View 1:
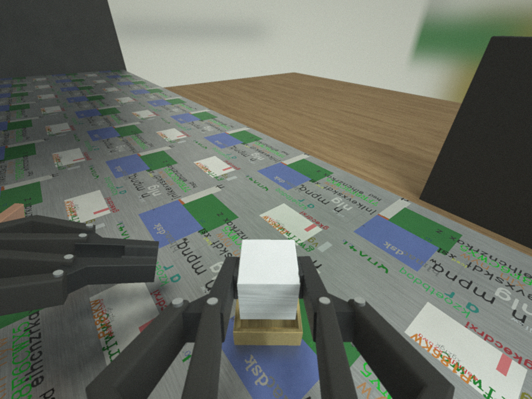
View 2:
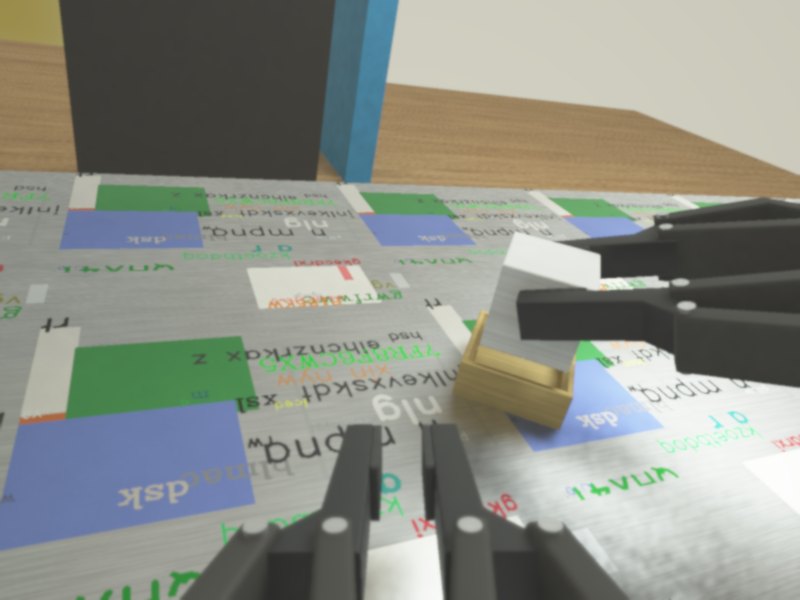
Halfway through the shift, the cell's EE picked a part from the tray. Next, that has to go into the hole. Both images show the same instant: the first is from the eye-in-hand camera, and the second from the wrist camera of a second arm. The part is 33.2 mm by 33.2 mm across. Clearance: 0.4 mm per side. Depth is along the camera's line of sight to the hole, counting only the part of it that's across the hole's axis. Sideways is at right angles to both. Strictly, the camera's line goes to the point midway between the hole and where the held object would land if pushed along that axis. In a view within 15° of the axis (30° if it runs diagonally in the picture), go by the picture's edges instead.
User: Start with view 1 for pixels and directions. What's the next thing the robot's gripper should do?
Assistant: It's lined up and straight, so guide it straight in.
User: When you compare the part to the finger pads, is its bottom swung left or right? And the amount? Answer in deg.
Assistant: left, 1°
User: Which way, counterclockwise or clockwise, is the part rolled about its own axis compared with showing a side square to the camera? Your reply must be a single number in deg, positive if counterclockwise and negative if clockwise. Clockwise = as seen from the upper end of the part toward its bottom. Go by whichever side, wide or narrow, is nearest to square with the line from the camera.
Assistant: 1
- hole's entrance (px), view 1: [267, 300]
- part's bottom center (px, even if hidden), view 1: [267, 295]
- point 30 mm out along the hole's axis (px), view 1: [268, 271]
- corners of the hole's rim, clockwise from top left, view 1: [244, 279], [290, 279], [295, 325], [240, 325]
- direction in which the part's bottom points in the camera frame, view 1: [-0.01, 0.82, 0.57]
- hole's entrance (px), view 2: [522, 349]
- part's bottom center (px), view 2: [527, 336]
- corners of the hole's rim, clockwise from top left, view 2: [488, 316], [567, 341], [562, 387], [473, 358]
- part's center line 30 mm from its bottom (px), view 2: [550, 270]
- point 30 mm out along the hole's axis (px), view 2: [545, 284]
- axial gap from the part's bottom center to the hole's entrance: 6 mm
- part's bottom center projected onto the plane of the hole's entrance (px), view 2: [523, 349]
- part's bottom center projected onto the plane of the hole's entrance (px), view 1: [267, 300]
